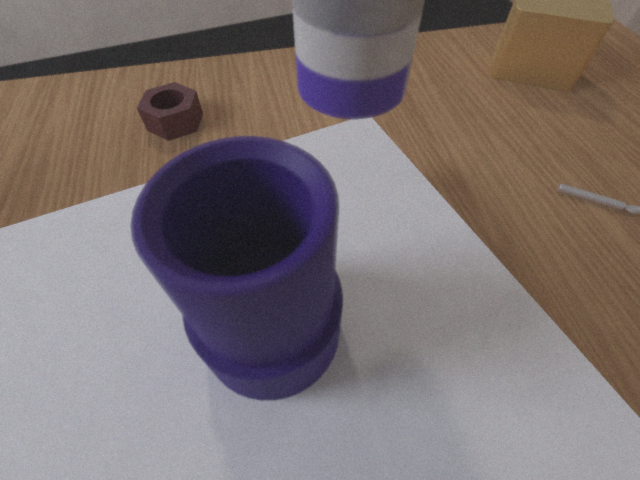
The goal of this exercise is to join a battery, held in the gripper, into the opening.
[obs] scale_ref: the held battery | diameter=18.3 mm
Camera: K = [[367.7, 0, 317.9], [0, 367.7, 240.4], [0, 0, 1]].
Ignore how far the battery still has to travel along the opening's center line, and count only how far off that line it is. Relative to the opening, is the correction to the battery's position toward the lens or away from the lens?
Toward the lens
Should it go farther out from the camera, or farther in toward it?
Farther in toward the camera, 23.6 mm.
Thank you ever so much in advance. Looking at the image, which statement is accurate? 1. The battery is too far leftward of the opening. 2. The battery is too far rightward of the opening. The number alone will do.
2
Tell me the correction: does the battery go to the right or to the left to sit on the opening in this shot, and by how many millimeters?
To the left, 18.3 millimeters
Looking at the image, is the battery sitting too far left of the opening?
No
